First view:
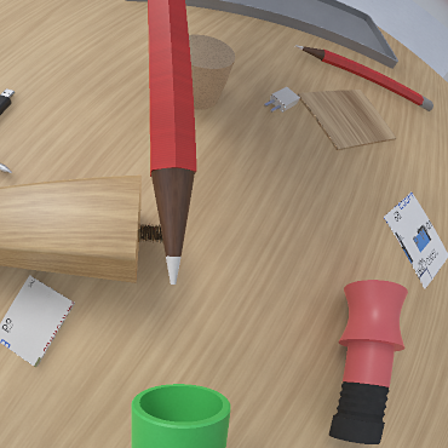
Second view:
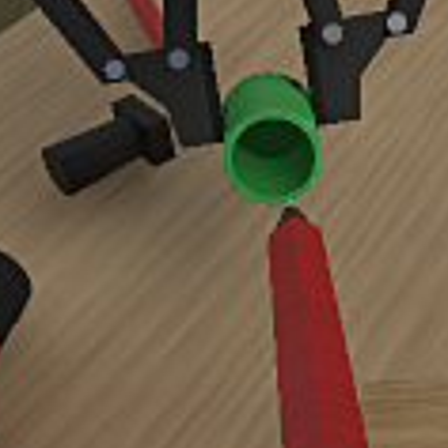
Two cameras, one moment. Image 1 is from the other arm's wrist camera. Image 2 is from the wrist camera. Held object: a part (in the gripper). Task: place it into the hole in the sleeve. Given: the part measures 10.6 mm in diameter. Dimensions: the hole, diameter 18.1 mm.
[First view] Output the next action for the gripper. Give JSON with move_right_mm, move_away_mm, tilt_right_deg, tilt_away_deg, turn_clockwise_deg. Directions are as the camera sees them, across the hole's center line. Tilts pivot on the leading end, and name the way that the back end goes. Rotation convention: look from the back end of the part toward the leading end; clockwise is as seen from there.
{"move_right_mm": 2.4, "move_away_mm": -1.8, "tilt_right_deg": 0, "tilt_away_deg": 0, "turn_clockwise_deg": 0}
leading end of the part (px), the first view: (173, 284)
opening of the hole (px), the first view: (181, 402)
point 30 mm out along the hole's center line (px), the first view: (185, 261)
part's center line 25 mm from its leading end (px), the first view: (172, 164)
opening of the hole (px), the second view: (273, 158)
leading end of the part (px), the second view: (290, 202)
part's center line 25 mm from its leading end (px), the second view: (296, 249)
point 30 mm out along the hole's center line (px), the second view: (278, 202)
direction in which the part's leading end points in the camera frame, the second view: [-0.02, -0.23, 0.97]
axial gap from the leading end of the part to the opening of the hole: 25 mm
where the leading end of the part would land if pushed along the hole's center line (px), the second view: (284, 165)
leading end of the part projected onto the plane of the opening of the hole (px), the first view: (170, 398)
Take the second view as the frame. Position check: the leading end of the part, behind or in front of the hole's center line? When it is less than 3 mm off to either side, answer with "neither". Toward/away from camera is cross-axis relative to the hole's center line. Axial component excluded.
neither
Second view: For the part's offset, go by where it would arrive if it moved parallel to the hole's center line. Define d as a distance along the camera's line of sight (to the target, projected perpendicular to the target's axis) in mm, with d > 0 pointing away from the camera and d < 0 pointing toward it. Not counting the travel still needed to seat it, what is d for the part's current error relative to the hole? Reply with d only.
2
